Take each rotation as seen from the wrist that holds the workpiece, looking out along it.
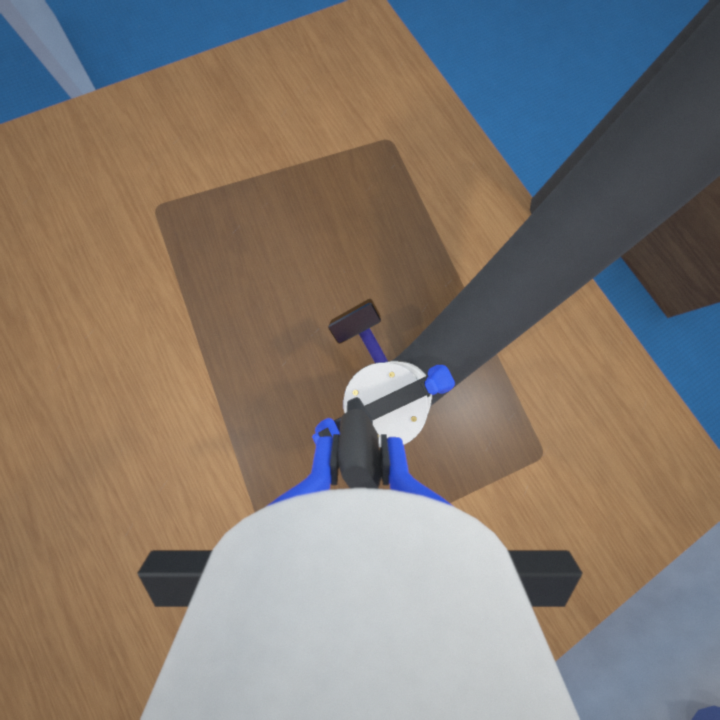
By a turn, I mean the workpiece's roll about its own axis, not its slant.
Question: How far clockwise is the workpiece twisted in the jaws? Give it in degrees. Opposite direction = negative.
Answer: -27
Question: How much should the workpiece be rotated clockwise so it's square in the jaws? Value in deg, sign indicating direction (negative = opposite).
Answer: 27
